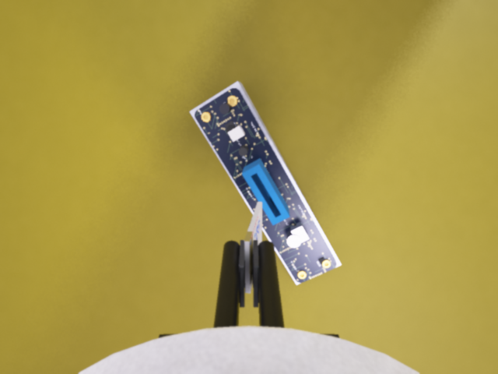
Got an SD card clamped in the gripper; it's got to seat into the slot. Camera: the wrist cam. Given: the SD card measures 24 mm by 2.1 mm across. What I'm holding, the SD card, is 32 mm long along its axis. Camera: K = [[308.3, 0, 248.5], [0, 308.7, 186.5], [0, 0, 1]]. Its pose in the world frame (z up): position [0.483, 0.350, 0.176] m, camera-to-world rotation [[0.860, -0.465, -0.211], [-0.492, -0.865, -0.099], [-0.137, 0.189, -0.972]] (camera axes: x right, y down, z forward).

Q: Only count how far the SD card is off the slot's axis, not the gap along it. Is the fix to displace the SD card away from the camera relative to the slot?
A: No
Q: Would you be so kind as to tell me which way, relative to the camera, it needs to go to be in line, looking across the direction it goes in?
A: Toward the camera
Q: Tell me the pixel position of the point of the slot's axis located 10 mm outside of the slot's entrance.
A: (265, 202)
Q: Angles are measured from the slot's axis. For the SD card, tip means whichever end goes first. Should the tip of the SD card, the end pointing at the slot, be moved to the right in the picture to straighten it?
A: No
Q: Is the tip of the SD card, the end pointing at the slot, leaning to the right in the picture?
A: Yes
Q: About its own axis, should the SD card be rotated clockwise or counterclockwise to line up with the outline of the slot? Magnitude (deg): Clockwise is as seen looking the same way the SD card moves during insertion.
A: counterclockwise, 31°
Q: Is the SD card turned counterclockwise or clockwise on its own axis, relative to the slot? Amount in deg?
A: clockwise, 31°
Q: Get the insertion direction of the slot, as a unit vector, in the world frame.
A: [0.00, 0.13, -0.99]
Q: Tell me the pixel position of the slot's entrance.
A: (266, 195)
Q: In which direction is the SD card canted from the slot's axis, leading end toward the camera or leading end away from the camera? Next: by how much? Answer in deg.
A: toward, 6°
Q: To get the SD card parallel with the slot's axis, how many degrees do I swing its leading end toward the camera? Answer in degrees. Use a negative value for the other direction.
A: -6
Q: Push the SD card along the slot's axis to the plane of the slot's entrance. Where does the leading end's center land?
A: (260, 212)
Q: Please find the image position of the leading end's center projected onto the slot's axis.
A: (265, 206)
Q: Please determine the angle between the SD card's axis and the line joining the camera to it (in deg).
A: 32°
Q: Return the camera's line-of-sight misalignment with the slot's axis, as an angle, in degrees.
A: 19°
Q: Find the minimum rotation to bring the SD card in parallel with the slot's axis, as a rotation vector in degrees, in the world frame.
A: [-2, 8, 1]
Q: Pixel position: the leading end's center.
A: (259, 224)
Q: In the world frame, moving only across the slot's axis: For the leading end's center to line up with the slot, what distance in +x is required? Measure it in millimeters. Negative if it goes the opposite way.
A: 6.8
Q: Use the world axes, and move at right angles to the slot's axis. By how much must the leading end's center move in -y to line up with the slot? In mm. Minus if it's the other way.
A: -6.5
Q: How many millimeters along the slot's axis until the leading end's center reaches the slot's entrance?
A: 15.2 mm
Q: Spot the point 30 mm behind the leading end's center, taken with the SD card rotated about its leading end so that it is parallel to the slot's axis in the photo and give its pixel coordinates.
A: (256, 258)
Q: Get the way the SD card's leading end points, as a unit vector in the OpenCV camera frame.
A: [0.18, -0.40, 0.90]
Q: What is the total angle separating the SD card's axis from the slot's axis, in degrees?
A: 9°
